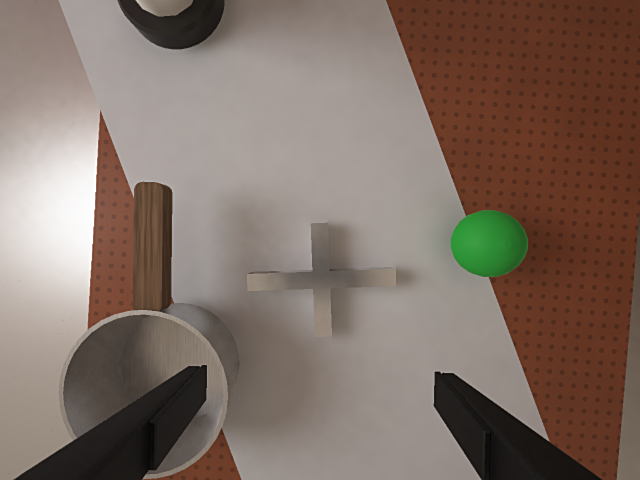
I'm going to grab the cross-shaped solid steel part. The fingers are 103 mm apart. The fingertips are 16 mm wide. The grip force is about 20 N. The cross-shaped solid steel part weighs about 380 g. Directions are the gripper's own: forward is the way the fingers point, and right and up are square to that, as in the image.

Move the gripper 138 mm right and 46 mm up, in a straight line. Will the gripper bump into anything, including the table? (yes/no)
no

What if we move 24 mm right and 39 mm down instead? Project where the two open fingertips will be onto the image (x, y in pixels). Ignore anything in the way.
(256, 468) and (483, 475)

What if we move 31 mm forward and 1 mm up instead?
(229, 353) and (412, 358)

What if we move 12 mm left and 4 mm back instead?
(175, 385) and (408, 392)

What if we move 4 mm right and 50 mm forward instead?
(245, 342) and (409, 346)

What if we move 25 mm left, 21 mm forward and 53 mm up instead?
(177, 261) and (373, 266)

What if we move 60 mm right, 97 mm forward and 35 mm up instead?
(333, 277) and (464, 281)

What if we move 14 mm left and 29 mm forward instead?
(203, 355) and (388, 360)
